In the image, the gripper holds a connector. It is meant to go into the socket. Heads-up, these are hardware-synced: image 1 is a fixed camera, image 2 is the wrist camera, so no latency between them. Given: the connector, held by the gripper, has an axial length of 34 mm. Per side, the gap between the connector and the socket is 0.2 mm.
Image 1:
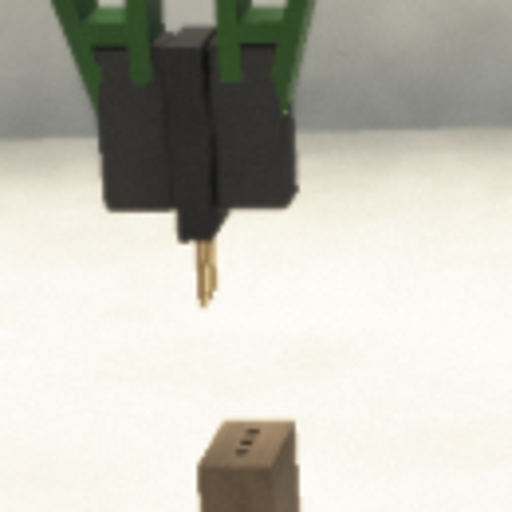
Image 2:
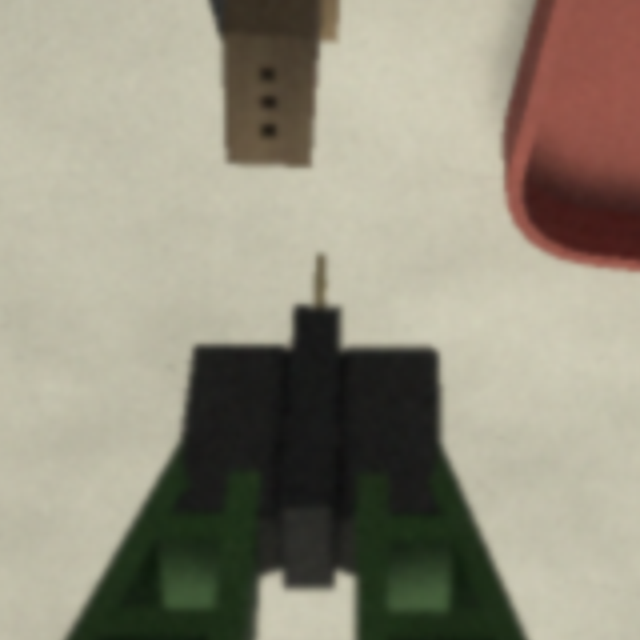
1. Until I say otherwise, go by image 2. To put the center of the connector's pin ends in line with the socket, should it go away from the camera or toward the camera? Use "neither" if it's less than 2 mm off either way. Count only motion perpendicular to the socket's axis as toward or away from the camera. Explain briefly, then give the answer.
Image 2: tip at [321, 284], socket at [268, 103]
Image 1: tip at [208, 299], socket at [246, 442]
Let g be the gap along the axis, d the offset away from image 2's camera, and s the offset to the right in image 2
s ≈ 6.9 mm
In image 2 it looks 17.4 mm out along the axis: 0.57 g + 0.82 d - 0.03 s = 17.4
In image 1 it looks 18.2 mm out along the axis: 0.94 g + 0.34 d + 0.1 s = 18.2
Solving: g = 14.5 mm, d = 11.4 mm
Final answer: toward
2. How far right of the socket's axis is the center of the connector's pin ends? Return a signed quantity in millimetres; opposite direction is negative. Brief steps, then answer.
Tip at [321, 284], socket at [268, 103]
Gap along the axis ≈ 14.7 mm
Pushed straight in, it lands at [326, 194]
Its miss has a component of 65.7 px right
Scale that way ≈ 9.57 px/mm
Offset = 65.7 / 9.57 = 6.9 mm
Final answer: 6.9
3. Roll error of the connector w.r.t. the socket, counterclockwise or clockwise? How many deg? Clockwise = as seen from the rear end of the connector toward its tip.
counterclockwise, 2 degrees
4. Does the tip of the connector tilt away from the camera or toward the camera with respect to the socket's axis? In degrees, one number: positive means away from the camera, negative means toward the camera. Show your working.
If it were straight, the connector would be seen about 41° from end-on
It's seen about 41° from end-on
Its rear end leans 41 - 41 = 0°
Final answer: 0
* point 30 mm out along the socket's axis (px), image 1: [231, 209]
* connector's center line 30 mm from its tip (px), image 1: [192, 67]
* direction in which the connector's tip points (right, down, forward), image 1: [0.00, 0.96, 0.29]
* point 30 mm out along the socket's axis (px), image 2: [247, 298]
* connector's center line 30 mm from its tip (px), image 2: [309, 513]
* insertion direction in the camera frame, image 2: [-0.02, -0.68, 0.74]
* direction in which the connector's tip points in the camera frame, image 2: [-0.02, -0.68, 0.74]
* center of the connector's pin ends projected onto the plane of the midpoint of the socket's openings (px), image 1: [216, 409]
